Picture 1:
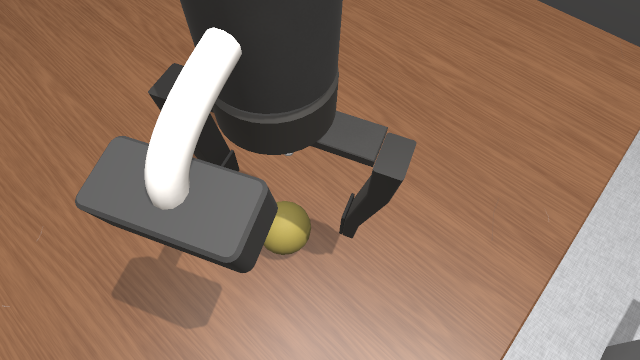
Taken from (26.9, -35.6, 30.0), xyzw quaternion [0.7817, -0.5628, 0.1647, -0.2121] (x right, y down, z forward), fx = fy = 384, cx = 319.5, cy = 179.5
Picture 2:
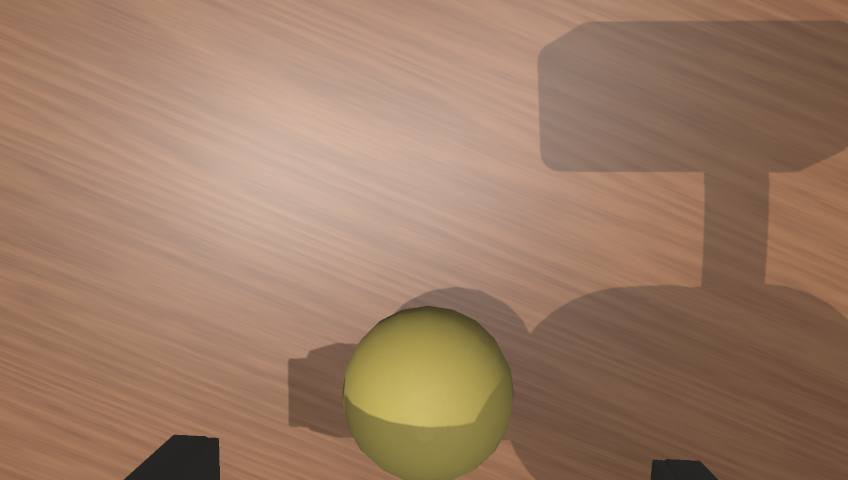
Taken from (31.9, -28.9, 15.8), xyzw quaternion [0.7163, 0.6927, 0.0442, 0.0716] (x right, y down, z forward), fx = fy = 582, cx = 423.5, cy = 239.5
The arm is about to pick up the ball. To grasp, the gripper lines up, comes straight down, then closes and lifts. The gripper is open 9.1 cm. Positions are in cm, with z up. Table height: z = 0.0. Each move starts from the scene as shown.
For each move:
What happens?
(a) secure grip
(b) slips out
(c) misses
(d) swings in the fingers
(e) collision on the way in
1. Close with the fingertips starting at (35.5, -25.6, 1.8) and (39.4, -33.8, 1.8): a
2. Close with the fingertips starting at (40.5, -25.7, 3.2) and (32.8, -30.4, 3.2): b
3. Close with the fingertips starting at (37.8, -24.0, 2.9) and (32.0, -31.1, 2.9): c
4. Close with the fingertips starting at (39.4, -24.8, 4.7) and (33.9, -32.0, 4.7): c
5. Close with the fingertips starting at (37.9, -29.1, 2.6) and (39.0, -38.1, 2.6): e
